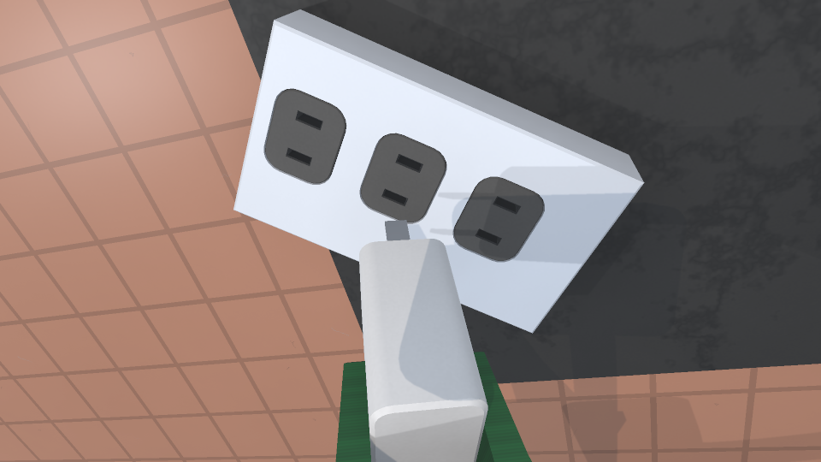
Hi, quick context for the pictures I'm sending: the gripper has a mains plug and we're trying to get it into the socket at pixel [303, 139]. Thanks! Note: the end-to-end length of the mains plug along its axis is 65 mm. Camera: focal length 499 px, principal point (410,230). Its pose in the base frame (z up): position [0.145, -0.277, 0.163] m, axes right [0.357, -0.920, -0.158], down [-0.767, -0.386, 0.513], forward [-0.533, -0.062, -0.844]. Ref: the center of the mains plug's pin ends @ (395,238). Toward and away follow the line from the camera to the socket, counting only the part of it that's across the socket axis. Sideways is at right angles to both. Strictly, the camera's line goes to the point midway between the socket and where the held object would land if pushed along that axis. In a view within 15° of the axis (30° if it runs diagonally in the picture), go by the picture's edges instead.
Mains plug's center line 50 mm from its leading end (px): (417,382)
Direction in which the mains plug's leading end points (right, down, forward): [-0.12, -0.63, 0.77]
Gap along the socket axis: 12.2 mm
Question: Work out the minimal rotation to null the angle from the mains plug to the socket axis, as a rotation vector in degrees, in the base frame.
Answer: [-18, 2, 0]
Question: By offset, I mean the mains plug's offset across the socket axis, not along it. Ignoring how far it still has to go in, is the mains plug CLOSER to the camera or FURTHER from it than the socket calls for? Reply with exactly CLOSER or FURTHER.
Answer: FURTHER
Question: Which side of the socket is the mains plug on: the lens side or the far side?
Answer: the far side
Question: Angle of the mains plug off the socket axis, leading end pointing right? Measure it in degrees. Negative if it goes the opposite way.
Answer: -18
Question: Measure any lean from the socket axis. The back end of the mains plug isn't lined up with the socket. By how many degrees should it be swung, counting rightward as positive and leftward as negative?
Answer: -18°
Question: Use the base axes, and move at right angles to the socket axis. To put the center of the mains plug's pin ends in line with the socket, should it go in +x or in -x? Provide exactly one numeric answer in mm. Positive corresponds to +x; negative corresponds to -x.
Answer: 12.3
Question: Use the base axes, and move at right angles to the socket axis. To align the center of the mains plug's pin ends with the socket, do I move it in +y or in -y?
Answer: +y
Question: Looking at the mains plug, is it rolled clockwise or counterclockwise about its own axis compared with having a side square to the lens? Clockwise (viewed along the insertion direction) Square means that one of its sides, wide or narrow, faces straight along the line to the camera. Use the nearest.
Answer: Clockwise
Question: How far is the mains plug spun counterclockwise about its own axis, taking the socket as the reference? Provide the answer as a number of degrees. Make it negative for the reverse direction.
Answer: 19
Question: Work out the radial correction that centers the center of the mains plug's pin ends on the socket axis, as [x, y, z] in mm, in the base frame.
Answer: [12.3, 36.9, 0.0]
